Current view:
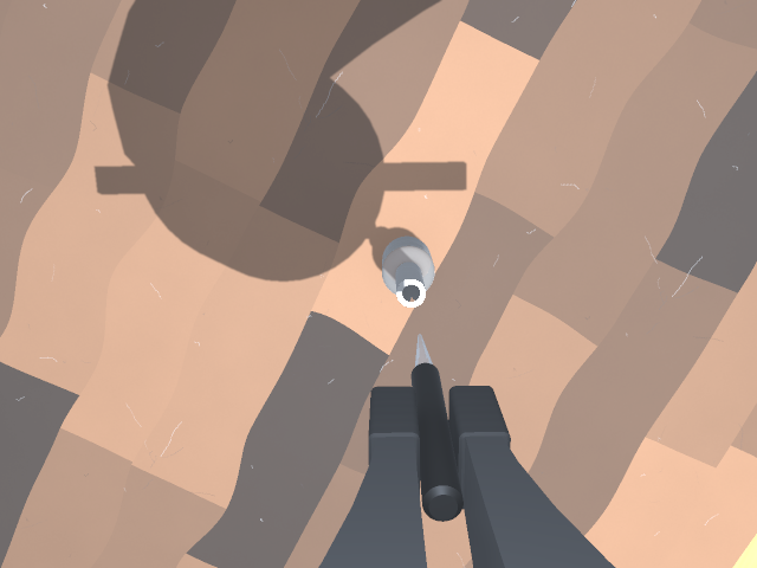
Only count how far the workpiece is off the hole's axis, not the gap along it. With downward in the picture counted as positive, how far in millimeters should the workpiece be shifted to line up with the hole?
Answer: -4 mm
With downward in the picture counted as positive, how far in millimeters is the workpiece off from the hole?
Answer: +4 mm
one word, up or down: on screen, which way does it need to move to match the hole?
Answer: up
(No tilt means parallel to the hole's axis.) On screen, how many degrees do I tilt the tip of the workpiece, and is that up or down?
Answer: 2°, down
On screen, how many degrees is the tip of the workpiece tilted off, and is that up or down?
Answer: 2°, up
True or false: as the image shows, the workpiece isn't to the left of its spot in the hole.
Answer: True
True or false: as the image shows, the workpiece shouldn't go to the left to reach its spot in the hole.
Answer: False
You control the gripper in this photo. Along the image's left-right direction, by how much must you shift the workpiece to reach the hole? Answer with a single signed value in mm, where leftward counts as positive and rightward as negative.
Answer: +1 mm
